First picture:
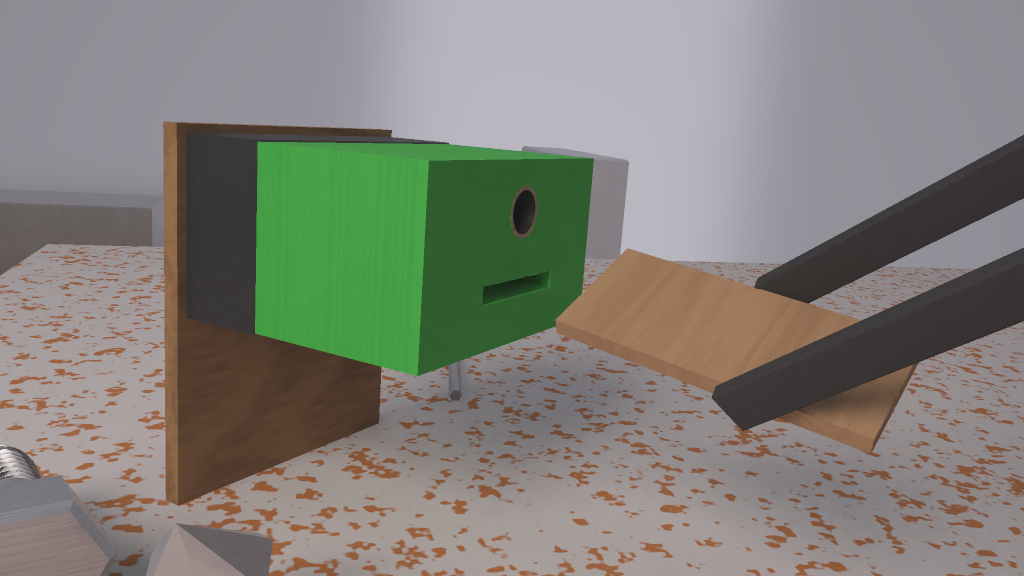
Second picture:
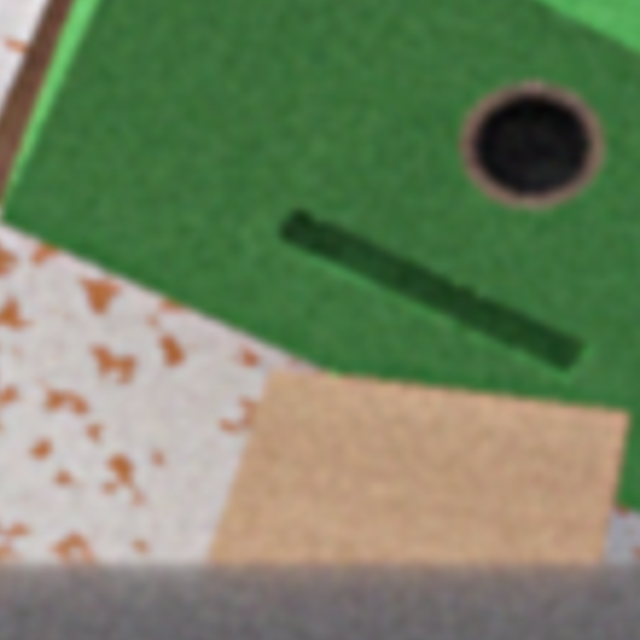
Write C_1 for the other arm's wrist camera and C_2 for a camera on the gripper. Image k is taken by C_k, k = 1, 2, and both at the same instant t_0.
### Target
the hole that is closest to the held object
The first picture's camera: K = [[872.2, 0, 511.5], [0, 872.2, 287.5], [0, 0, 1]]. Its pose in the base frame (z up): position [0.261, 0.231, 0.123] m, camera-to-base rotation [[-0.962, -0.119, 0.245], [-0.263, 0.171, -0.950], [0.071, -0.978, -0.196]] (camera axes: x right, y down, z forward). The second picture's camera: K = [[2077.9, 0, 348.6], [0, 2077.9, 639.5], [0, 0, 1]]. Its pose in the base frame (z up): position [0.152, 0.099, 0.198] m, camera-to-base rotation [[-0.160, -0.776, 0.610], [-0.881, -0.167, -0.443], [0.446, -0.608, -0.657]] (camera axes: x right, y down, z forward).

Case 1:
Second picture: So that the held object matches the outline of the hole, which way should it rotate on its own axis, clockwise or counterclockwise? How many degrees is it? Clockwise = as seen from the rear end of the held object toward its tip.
Clockwise, 27°
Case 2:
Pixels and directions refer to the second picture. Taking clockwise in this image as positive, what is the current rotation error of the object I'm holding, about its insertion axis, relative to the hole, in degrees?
-27°
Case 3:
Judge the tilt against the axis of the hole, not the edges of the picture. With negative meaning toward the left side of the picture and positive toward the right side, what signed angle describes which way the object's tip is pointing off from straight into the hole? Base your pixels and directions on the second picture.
+7°
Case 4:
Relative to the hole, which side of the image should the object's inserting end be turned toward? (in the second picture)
Left
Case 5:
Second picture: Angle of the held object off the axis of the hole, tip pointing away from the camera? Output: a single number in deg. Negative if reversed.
-5
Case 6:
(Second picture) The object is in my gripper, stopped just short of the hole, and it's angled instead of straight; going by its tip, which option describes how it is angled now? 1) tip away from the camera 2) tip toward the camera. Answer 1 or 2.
2
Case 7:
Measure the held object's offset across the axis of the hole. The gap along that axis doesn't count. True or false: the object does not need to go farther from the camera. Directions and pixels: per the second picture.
False
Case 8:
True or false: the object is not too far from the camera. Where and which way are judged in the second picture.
True
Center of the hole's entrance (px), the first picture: x=518, y=287
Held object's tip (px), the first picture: x=593, y=288
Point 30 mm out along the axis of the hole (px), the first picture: x=615, y=305
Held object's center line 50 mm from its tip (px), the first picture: x=768, y=349
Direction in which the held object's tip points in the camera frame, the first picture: [-0.80, -0.29, 0.52]
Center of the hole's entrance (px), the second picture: x=434, y=294
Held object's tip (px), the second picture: x=445, y=406
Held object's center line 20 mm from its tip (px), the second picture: x=410, y=546
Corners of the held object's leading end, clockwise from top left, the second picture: x=270, y=367, x=626, y=413, x=623, y=445, x=271, y=399
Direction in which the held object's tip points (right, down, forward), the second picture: [0.20, -0.75, 0.63]
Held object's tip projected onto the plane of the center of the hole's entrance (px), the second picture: x=456, y=278
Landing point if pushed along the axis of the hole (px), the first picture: x=521, y=275
